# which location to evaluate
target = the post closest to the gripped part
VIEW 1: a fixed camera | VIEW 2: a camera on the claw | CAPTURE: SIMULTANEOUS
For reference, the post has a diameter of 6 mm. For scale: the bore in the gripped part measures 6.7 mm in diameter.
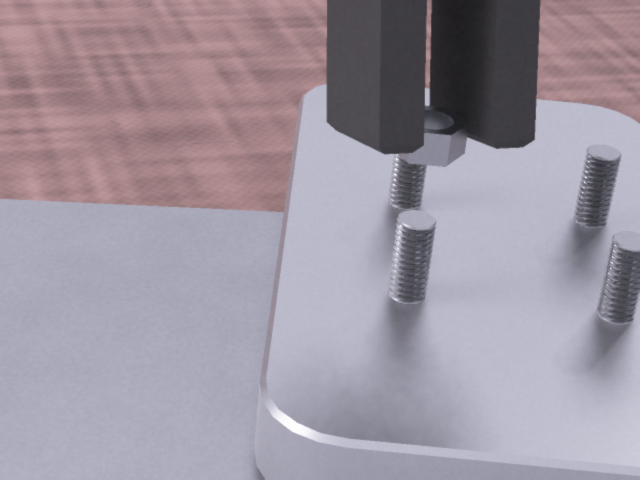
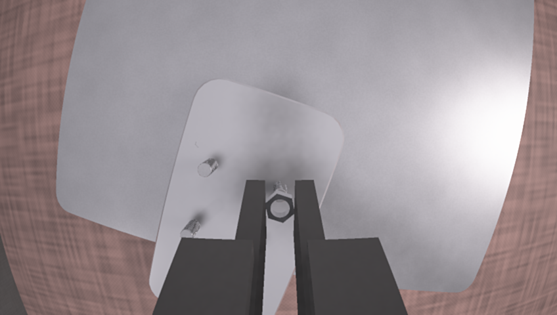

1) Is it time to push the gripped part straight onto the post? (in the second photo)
Yes. It's lined up and straight, so guide it straight on.
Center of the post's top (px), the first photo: [417, 218]
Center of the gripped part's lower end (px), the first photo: [426, 151]
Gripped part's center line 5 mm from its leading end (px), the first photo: [430, 120]
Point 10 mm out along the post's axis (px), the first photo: [425, 158]
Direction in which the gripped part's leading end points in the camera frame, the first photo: [-0.09, 0.87, 0.49]
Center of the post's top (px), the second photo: [280, 195]
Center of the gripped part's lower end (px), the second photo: [280, 204]
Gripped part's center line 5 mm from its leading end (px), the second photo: [280, 208]
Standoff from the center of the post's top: 11.0 mm
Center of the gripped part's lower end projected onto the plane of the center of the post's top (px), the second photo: [280, 196]
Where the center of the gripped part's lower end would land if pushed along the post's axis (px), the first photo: [416, 218]
